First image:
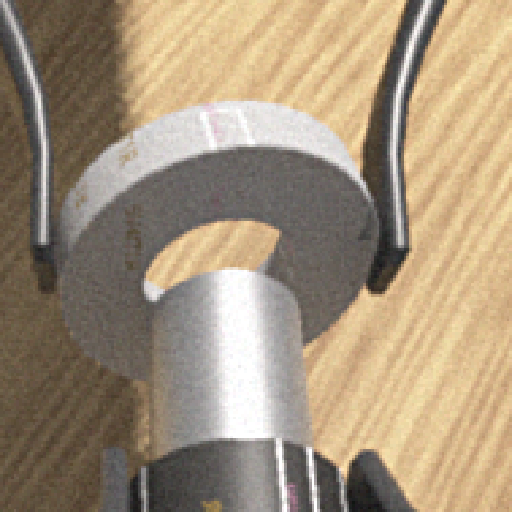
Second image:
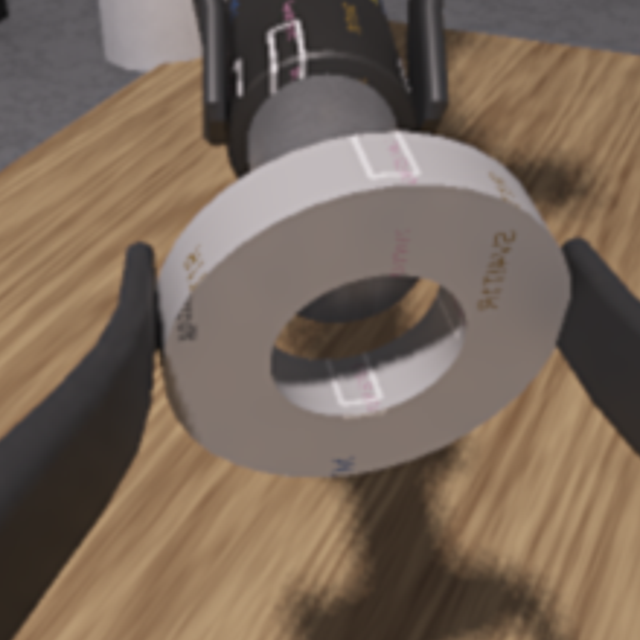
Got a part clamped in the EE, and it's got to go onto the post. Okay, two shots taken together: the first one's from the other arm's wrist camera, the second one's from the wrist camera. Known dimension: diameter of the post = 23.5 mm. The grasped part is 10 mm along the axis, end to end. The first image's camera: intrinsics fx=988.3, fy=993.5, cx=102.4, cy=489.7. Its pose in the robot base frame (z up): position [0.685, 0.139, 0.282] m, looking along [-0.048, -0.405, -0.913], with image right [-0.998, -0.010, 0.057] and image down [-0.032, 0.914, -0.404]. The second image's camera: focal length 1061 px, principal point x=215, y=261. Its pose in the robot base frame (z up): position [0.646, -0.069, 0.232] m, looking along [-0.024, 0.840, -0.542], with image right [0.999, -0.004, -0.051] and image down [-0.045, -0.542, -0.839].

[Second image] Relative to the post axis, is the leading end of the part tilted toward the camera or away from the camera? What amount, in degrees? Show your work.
Leading end at x=348, y=294
10 mm back along its center line: x=369, y=349
If it were straight, that would be at x=356, y=345
The difference has a component of 6.7 px away from the camera
At about 5.98 px/mm, that's 6.7 / 5.98 = 1.1 mm
Its back end leans asin(1.1 / 10) = 6° that way, so its leading end points toward the camera
Answer: Toward, 6 degrees
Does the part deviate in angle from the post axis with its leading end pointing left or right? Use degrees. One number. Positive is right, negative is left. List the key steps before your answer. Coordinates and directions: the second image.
Leading end at x=348, y=294
10 mm back along its center line: x=369, y=349
If it were straight, that would be at x=356, y=345
The difference has a component of 11.5 px right
At about 8.2 px/mm, that's 11.5 / 8.2 = 1.4 mm
Its back end leans asin(1.4 / 10) = 8° that way, so its leading end points left
Answer: -8
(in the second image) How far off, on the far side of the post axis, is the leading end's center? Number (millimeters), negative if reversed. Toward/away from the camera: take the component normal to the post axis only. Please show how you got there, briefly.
The second image: leading end at x=348, y=294, post at x=341, y=257
The first image: leading end at x=219, y=281, post at x=222, y=321
Let g be the gap along the axis, d the offset away from the second image's camera, and s the offset to the right in the second image
s ≈ 0.0 mm
In the second image it looks 4.8 mm out along the axis: 0.62 g + 0.79 d = 4.8
In the first image it looks 6.2 mm out along the axis: 0.79 g - 0.58 d + 0.22 s = 6.2
Solving: g = 7.8 mm, d = -0.1 mm
Answer: -0.1
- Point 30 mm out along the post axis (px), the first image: x=213, y=180
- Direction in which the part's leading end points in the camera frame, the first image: [0.16, 0.82, -0.54]
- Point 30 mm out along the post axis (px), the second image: x=368, y=418
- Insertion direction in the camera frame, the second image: [-0.01, -0.61, 0.79]
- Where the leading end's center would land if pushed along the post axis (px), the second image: x=341, y=257
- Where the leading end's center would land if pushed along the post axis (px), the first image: x=222, y=320
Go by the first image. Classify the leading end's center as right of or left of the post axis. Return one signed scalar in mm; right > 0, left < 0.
0.0
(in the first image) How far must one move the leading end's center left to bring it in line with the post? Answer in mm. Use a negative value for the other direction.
0.0
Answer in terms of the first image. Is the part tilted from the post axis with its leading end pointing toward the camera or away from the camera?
Toward
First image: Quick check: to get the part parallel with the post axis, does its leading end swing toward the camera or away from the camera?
Away
